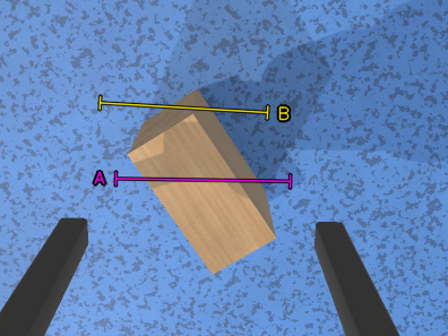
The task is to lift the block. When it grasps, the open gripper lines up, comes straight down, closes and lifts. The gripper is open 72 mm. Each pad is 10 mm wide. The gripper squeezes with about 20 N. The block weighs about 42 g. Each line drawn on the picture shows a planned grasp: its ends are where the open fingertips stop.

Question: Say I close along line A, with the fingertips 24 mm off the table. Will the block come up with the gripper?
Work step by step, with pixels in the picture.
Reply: Open fingertips: [115, 178] and [290, 181]
Way in: clear.
The fingers overlap it by 16 mm from their tips.
Width at the pads: 40 mm
Once gripped, the pads press on it about 15° from head-on.
Weight: about 42 g
Center of mass: [204, 175], 0 mm horizontally from the middle of where it's gripped
The pads can hold that.
Answer: Yes
